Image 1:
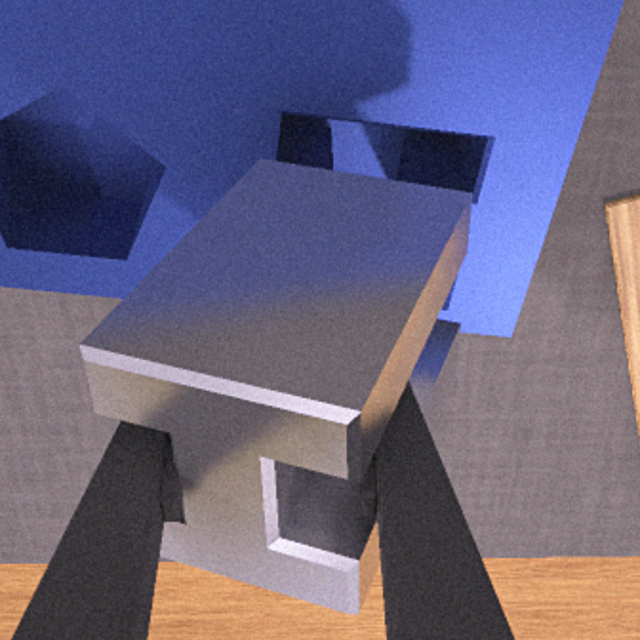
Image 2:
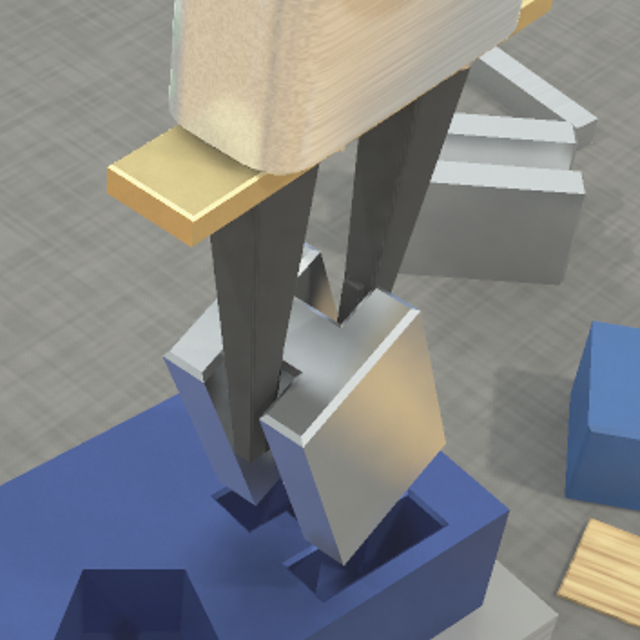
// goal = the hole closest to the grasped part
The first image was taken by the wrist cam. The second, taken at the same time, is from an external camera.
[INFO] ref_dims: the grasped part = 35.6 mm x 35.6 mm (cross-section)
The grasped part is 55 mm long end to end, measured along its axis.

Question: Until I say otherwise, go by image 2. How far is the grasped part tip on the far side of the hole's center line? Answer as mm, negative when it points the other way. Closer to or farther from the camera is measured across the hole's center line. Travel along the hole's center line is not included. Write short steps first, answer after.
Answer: Image 2: tip at x=332, y=464, hole at x=330, y=509
Image 1: tip at x=363, y=265, hole at x=369, y=218
Let g be the gap along the axis, d the offset away from image 2's camera, and s the offset to the right in image 2
s ≈ -1.2 mm
In image 2 it looks 9.8 mm out along the axis: 0.68 g + 0.74 d = 9.8
In image 1 it looks 7.9 mm out along the axis: 0.53 g - 0.38 d + 0.76 s = 7.9
Solving: g = 15.7 mm, d = -1.2 mm
=> -1.2
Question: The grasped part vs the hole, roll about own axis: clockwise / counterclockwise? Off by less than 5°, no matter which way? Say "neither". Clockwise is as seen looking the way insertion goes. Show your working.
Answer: Across its tip, its midline runs from x=284, y=520 to x=379, y=409
Matched to the hole, that would run from x=276, y=513 to x=387, y=416
So it's rolled about 9° counterclockwise
=> counterclockwise
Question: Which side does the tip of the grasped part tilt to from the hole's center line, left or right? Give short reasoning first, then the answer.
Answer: Tip at x=332, y=464
50 mm back along its center line: x=293, y=344
If it were straight, that would be at x=361, y=290
The difference has a component of 57.2 px left
At about 5.13 px/mm, that's 57.2 / 5.13 = 11.2 mm
Its rear end leans asin(11.2 / 50) = 13° that way, so its tip points right
=> right
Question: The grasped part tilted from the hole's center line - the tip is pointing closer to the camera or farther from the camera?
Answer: farther
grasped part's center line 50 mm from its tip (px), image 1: x=239, y=464
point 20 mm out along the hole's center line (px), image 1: x=375, y=281
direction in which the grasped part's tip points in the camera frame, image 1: [0.34, -0.55, 0.77]
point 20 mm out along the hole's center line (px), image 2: x=340, y=448
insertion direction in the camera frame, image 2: [-0.10, 0.65, 0.75]
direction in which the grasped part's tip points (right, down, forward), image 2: [0.17, 0.42, 0.89]
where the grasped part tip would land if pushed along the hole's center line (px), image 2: x=324, y=513
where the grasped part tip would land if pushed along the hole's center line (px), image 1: x=359, y=216
